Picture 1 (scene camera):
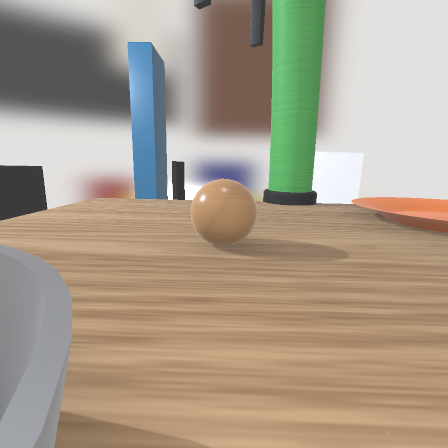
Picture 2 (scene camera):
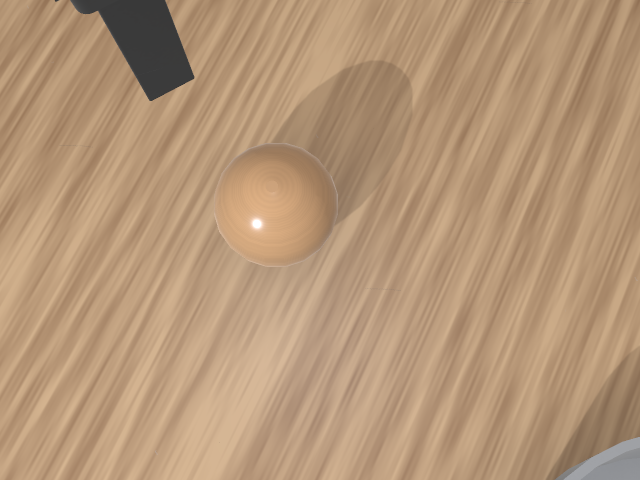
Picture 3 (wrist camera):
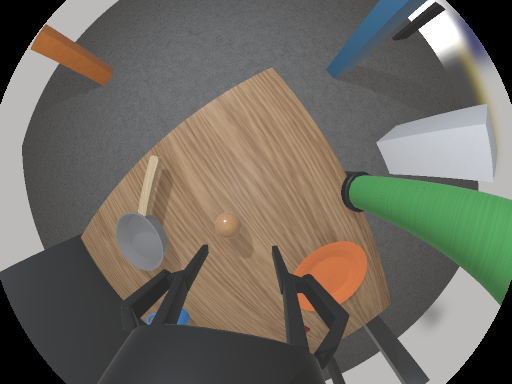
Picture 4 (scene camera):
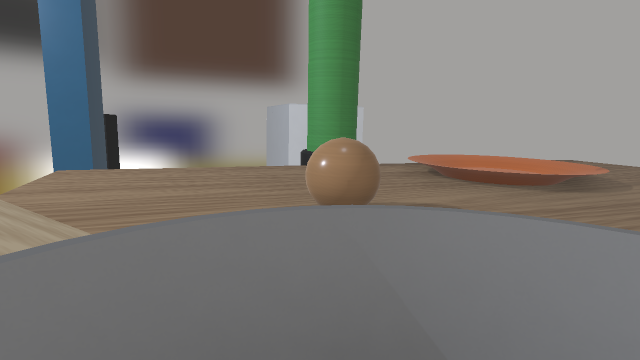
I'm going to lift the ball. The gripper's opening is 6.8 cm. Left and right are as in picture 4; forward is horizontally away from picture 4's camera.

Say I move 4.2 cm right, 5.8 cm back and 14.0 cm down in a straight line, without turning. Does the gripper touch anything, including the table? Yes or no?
No
